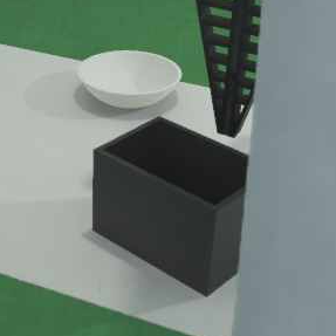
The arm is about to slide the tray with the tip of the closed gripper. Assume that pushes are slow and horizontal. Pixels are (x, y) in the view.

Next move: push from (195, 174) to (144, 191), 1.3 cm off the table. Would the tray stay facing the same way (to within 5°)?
No.

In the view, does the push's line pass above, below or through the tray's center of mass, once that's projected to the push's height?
Above it

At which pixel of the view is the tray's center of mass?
(180, 207)
